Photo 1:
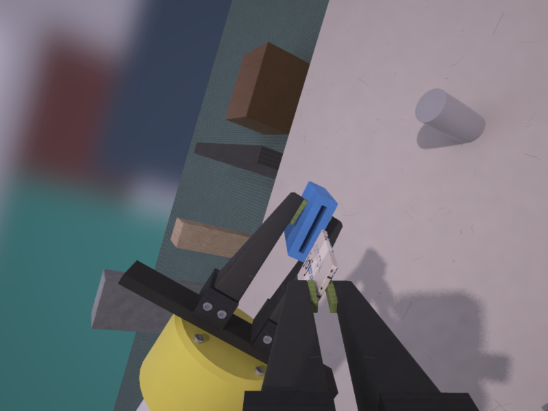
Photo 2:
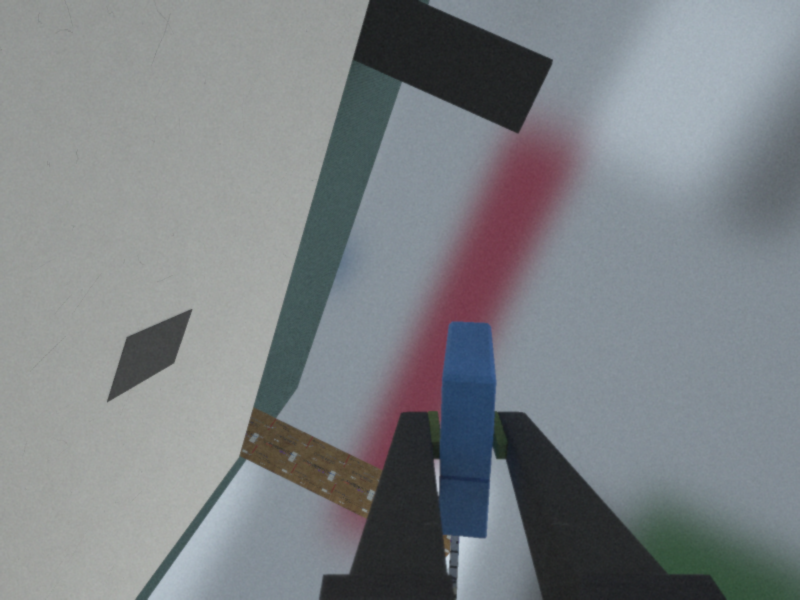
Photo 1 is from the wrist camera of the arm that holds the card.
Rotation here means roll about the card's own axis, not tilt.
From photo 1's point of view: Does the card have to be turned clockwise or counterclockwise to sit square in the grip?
Counterclockwise
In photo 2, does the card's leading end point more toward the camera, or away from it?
Toward
